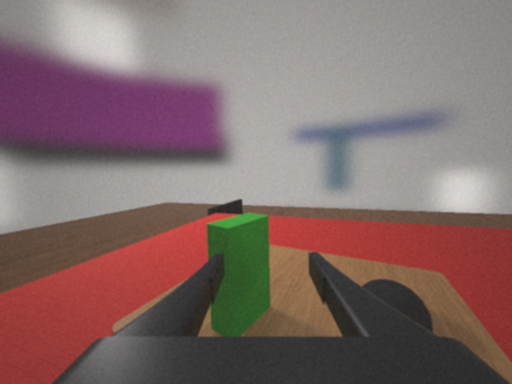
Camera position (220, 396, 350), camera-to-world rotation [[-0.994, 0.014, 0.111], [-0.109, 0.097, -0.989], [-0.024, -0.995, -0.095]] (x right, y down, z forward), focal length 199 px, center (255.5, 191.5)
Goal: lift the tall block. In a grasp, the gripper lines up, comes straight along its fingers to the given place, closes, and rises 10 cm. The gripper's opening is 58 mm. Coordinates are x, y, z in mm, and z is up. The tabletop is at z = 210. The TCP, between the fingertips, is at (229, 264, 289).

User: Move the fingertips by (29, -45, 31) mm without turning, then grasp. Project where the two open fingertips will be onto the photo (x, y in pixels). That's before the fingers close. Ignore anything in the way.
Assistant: (205, 208) and (268, 207)

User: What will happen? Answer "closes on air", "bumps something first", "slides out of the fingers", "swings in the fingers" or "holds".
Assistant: closes on air

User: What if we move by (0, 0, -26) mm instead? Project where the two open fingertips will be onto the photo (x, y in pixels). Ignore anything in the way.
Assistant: (225, 298) and (308, 298)
